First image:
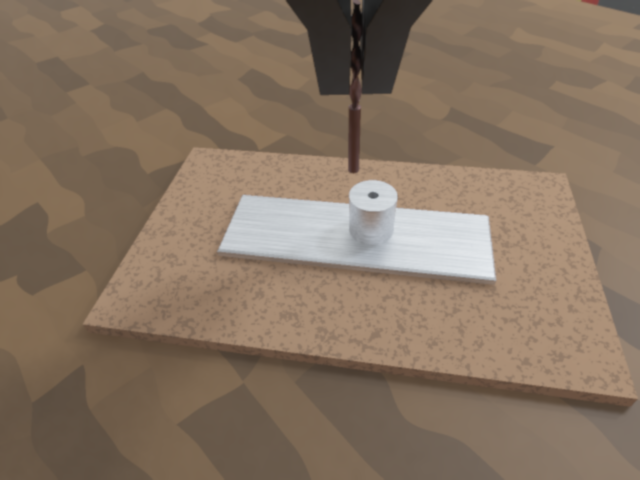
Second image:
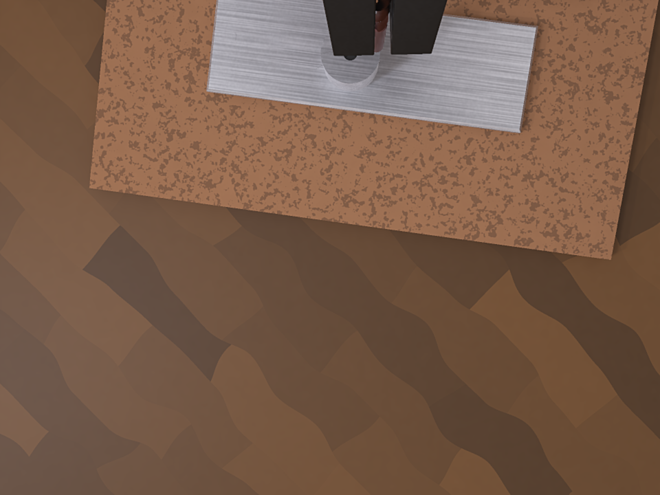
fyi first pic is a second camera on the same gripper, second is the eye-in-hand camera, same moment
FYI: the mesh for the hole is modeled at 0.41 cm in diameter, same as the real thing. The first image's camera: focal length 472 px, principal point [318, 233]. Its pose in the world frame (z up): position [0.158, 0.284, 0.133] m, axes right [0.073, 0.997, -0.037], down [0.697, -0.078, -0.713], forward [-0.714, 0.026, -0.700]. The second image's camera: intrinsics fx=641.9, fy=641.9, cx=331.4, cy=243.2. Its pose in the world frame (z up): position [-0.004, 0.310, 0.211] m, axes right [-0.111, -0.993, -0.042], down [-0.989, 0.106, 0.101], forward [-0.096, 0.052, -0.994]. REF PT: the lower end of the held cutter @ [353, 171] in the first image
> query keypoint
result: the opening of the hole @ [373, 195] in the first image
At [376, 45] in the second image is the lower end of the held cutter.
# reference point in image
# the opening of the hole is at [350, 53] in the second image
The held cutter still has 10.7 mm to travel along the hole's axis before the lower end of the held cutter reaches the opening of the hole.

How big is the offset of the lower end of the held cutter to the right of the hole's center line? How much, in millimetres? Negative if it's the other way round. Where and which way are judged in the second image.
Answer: +7.0
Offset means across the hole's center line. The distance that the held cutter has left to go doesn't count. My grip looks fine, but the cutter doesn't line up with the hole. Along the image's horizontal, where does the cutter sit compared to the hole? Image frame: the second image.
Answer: To the right of it.
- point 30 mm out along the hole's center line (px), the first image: [377, 120]
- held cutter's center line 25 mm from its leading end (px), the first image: [354, 104]
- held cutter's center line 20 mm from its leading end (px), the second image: [378, 27]
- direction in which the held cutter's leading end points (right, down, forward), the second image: [0.04, -0.10, 0.99]
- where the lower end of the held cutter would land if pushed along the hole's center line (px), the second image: [375, 53]
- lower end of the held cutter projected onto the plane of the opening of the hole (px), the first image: [353, 195]
